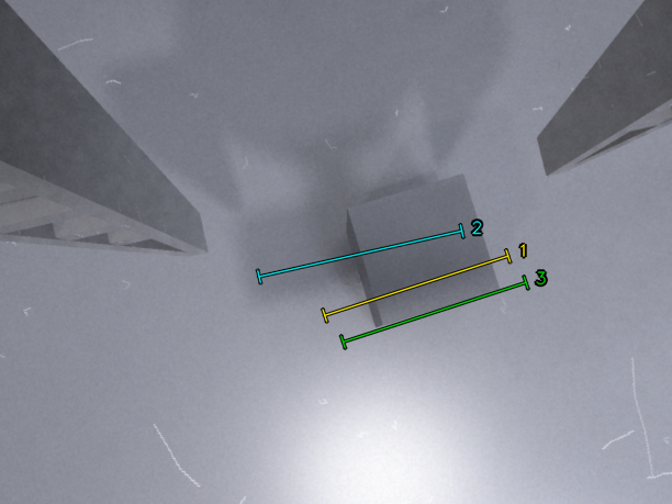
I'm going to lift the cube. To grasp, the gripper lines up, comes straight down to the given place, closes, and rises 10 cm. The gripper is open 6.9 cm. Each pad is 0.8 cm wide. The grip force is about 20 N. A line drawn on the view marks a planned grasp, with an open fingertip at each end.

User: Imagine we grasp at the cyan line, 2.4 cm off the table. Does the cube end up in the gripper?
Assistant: No
